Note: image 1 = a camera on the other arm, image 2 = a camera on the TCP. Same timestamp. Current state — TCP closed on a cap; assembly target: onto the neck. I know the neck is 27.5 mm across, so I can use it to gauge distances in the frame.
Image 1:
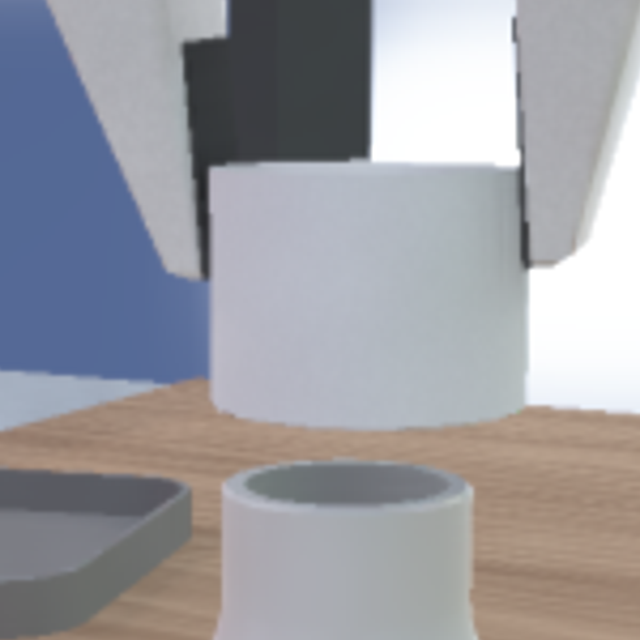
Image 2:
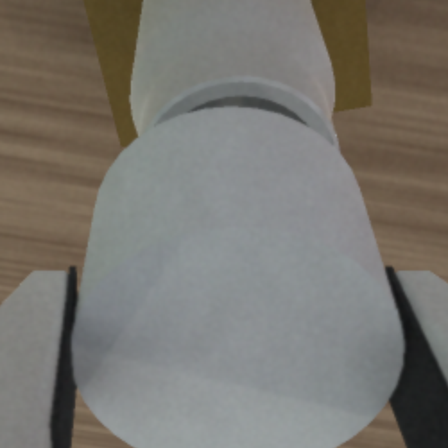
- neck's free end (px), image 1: (346,483)
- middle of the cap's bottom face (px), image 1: (368,402)
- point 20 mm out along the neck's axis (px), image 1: (347,300)
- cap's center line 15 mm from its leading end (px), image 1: (370,265)
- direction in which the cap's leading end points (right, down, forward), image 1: [0.00, 0.97, 0.25]
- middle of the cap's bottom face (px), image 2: (226,226)
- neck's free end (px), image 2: (237,172)
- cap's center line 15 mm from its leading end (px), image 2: (230,300)
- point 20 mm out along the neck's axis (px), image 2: (244,260)
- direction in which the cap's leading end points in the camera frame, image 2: [0.06, -0.58, 0.82]
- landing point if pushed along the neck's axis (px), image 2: (224,192)
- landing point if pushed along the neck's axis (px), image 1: (368,478)
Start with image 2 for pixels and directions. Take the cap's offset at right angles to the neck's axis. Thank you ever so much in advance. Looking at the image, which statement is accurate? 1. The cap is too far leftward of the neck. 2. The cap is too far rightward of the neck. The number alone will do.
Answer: 1
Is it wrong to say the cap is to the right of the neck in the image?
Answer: Yes
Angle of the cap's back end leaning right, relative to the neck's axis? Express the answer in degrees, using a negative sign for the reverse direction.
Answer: 0.0
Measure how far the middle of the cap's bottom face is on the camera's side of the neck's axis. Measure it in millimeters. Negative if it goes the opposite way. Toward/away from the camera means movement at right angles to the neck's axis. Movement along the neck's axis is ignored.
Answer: -2.9
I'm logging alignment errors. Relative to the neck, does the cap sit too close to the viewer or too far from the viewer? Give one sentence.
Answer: It sits too far from the viewer.
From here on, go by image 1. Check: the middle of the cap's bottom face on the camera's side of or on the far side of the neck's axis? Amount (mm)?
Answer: 2.6 mm to the far side
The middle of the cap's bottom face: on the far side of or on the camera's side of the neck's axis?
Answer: far side
